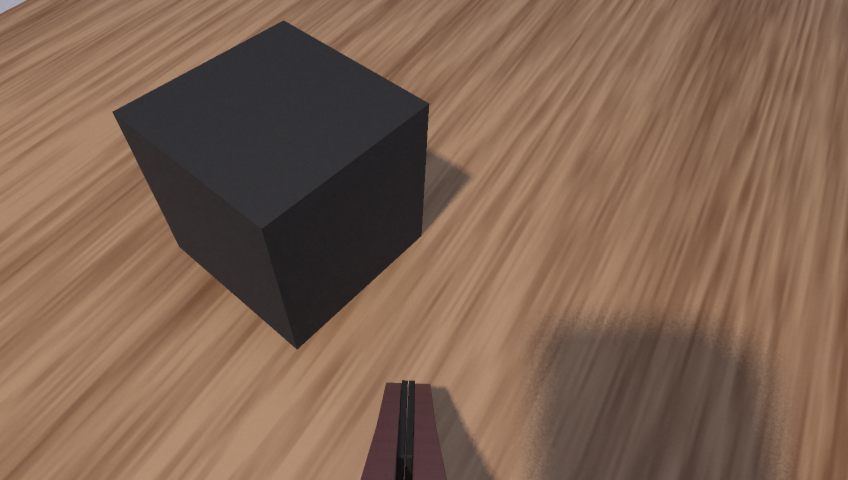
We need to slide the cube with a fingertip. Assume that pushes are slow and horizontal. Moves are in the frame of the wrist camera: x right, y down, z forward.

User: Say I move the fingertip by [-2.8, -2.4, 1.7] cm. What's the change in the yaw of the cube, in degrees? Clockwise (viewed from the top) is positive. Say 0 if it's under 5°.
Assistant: 15

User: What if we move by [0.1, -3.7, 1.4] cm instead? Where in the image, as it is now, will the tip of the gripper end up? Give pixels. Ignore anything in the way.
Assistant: [413, 223]

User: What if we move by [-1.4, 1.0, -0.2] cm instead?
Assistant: [337, 454]

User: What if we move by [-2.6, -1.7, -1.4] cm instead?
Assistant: [260, 327]

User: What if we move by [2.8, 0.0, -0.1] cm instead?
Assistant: [542, 402]

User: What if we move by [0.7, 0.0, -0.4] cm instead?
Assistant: [443, 407]
